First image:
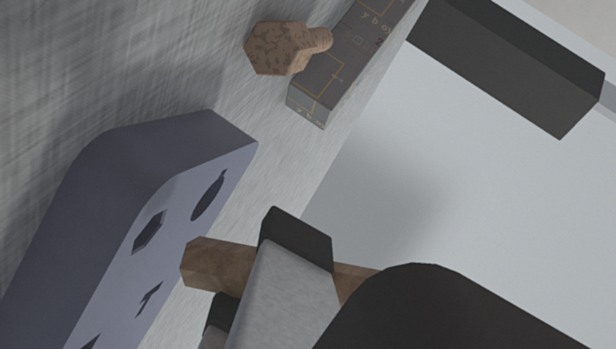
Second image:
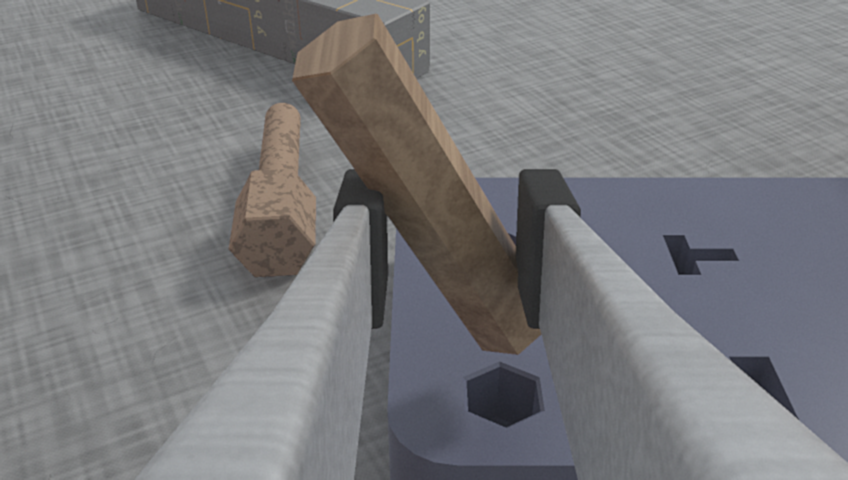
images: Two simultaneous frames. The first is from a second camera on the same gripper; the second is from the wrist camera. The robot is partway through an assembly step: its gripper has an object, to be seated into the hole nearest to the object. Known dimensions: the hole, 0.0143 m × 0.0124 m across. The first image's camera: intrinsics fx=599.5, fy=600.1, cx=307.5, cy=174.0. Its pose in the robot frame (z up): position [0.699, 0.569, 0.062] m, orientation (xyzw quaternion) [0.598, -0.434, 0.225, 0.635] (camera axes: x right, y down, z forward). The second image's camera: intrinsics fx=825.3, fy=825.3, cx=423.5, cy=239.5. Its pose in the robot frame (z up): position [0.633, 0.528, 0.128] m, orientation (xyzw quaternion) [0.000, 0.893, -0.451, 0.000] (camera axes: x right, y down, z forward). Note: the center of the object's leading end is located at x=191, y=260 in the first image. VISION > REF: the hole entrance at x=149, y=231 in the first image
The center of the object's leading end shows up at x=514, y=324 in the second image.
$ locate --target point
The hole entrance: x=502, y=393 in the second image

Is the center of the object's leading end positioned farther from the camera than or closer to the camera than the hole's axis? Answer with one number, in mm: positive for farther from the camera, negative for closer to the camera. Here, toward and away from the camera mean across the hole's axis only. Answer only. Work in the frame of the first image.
+4
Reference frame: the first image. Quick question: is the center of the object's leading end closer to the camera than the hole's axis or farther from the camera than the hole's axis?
farther
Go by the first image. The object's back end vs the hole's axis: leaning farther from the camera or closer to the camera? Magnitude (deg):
18° closer
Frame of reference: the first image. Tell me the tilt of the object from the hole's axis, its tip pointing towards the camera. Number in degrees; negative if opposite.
-18
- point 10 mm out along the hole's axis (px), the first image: x=179, y=253
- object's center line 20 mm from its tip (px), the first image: x=259, y=274
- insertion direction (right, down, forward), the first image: [-0.82, -0.56, 0.09]
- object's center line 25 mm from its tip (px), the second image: x=448, y=222
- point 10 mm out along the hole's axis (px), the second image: x=506, y=352
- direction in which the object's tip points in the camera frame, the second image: [0.46, 0.67, 0.58]
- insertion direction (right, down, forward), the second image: [0.00, 0.80, 0.59]
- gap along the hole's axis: 13 mm
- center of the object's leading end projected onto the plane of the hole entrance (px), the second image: x=509, y=379
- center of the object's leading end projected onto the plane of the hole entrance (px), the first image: x=152, y=232
